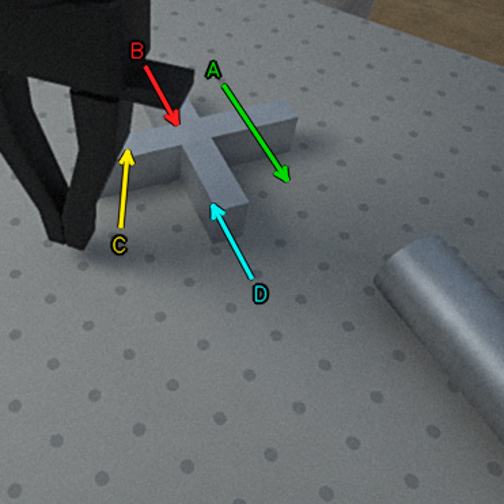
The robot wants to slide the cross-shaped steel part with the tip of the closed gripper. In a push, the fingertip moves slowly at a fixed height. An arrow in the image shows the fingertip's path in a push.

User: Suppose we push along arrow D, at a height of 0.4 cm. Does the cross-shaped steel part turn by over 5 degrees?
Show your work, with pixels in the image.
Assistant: The push goes from (251, 277) to (213, 206).
In the image, it goes mostly up.
The center of mass is at (189, 148). Projected to the push's height, it's at (188, 159).
The push's line passes through the center of mass.
Pushing up, through the center of mass, slides it with almost no turn.
Answer: No.
